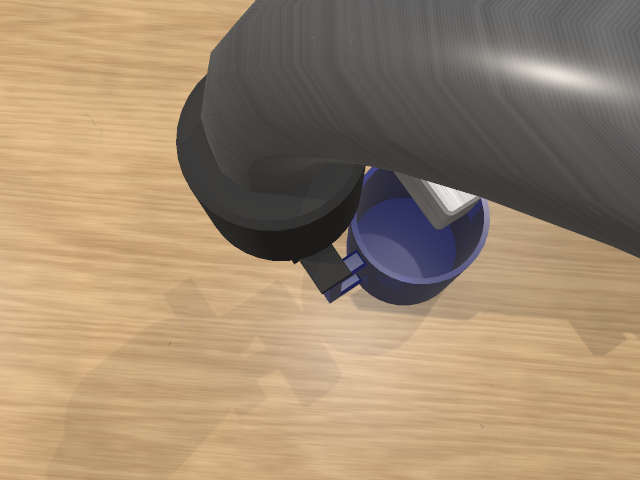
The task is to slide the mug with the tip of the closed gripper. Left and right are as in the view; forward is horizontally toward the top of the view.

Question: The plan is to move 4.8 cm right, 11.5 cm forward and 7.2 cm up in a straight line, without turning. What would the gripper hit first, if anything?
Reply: Nothing
